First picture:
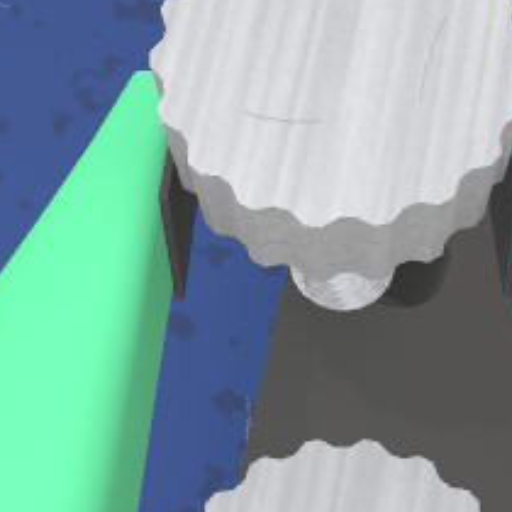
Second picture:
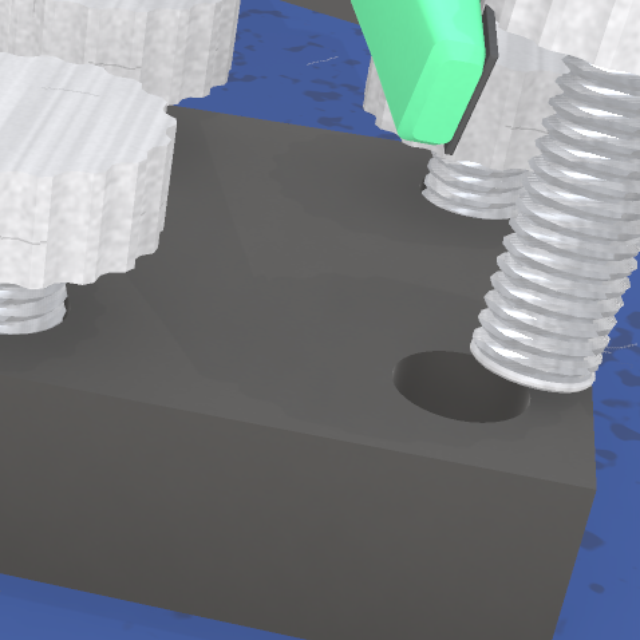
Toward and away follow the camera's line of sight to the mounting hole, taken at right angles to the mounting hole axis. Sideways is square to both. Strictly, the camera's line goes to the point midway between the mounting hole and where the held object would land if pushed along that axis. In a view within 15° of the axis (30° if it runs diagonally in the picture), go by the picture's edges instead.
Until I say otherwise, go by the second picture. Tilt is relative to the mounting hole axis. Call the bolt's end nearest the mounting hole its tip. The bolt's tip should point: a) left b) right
b

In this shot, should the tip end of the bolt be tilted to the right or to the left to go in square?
It should be tilted to the right.

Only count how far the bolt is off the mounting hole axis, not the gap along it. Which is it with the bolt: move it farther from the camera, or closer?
Move it closer to the camera, 5 mm.

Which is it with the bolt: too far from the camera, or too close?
Too far from the camera, 5 mm.

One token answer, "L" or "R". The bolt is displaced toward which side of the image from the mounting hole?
R

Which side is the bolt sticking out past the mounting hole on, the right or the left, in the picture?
right

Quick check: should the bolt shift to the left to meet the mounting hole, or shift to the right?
It should shift to the left.

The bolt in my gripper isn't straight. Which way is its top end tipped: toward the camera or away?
Away from the camera.

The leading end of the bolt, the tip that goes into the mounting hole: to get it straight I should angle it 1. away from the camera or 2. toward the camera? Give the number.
1
